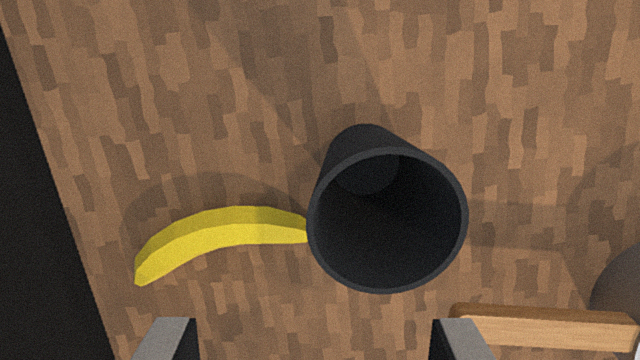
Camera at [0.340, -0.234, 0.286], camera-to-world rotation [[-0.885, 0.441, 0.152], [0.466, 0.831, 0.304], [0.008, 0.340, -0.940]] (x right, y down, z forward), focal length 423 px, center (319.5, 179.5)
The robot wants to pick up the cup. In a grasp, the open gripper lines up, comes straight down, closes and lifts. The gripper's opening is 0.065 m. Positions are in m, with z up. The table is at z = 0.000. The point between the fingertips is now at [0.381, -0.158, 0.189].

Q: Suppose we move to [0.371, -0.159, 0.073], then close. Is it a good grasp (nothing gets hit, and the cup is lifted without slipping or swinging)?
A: Yes.

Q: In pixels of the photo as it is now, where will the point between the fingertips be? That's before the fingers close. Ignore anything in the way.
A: [329, 186]
